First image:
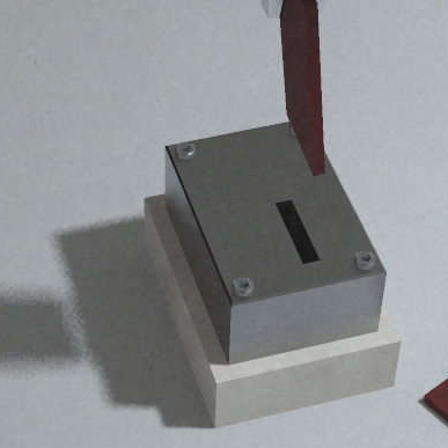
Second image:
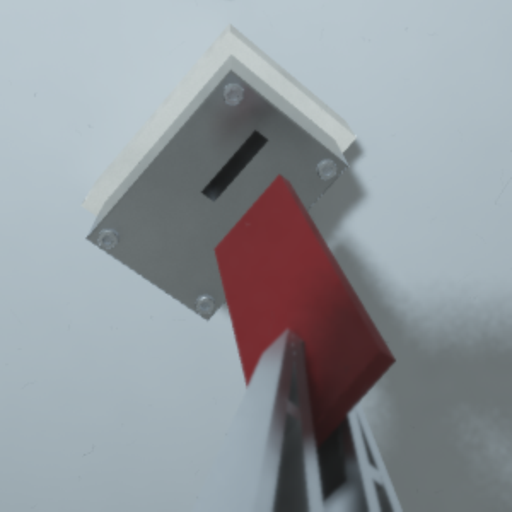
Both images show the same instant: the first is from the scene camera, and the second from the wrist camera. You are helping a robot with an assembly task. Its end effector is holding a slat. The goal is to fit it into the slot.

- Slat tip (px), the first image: (305, 143)
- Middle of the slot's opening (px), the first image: (297, 231)
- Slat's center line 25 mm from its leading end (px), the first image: (302, 87)
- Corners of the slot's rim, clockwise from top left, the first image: (275, 203), (291, 199), (320, 260), (303, 264)
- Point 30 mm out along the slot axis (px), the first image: (303, 164)
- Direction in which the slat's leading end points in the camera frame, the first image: [0.09, 0.56, 0.82]
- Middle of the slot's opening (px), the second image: (234, 166)
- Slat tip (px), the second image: (251, 214)
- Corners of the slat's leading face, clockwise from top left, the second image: (279, 173), (289, 181), (224, 255), (213, 248)
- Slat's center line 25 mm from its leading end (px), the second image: (271, 264)
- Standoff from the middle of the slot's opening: 43 mm
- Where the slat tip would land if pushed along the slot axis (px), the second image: (248, 158)
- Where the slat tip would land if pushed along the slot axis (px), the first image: (296, 242)
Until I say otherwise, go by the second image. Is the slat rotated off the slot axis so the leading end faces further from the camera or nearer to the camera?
Nearer
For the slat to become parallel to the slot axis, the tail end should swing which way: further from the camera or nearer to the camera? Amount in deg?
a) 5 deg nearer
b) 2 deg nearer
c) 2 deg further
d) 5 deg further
b
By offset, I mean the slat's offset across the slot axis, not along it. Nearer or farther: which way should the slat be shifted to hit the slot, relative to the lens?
Farther
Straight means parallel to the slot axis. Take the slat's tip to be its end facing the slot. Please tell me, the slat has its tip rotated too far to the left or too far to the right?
Too far to the left.
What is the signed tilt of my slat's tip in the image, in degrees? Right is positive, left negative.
-8°
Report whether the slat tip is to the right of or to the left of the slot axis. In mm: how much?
4 mm right
